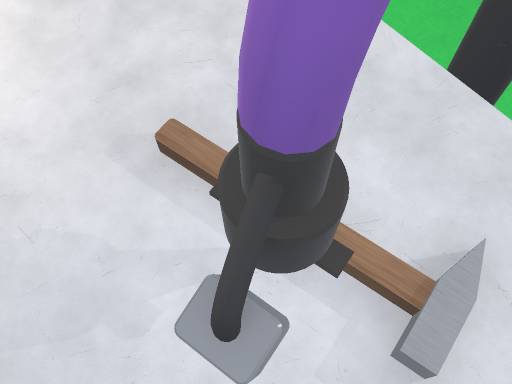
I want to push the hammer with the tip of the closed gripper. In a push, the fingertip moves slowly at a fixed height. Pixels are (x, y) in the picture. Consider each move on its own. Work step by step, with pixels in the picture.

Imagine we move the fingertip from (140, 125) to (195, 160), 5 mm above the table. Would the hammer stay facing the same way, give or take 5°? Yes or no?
Center of mass: (417, 298)
The line of the push goes through the center of mass.
That leaves almost no lever to turn it.
Answer: Yes

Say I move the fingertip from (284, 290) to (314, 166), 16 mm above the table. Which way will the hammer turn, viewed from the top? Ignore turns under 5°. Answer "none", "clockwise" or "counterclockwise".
Center of mass: (417, 298)
Looking along the push, its line passes 91 mm left of the center of mass.
Pushing on the left turns it clockwise.
Answer: clockwise
